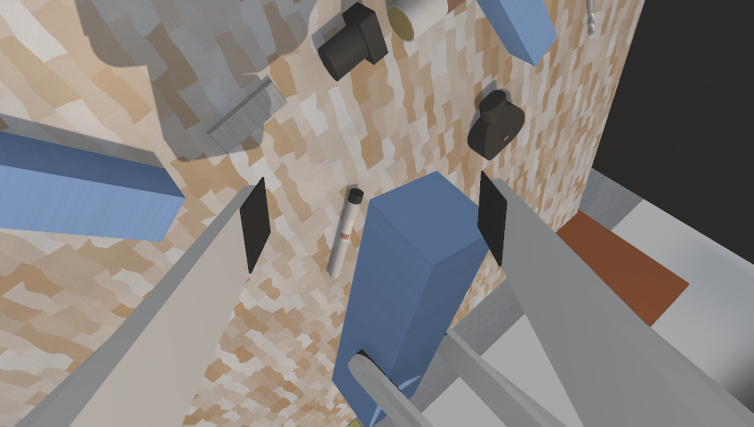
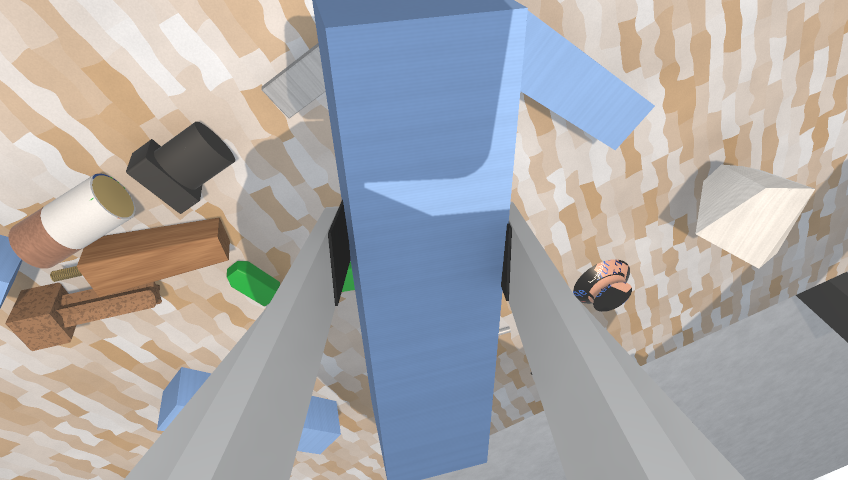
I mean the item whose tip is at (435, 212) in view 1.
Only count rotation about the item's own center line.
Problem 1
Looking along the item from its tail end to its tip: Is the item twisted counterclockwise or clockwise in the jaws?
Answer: counterclockwise
